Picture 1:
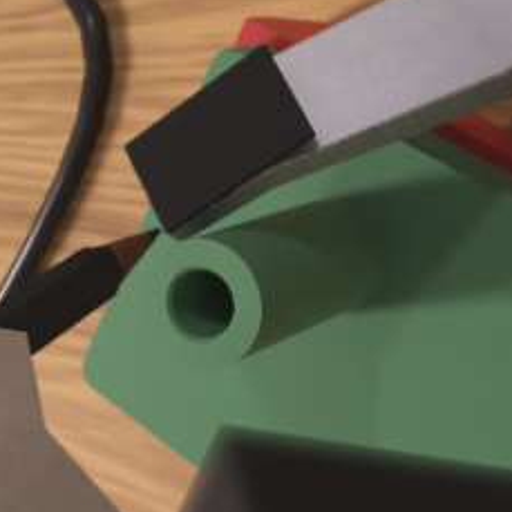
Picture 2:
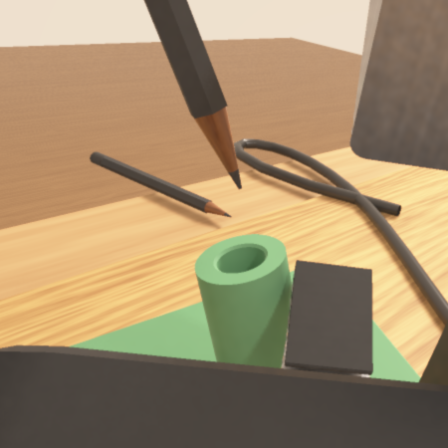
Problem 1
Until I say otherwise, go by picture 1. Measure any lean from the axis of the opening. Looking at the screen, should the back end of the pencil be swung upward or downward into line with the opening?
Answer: upward

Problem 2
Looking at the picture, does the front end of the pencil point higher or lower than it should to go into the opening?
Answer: higher

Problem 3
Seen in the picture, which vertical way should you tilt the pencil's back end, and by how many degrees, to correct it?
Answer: Up, 10°

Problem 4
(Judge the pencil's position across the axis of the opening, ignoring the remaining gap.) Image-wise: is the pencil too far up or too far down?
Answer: Too far up

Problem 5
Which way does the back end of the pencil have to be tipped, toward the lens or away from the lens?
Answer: Away from the lens

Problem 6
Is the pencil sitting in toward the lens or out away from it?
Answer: in
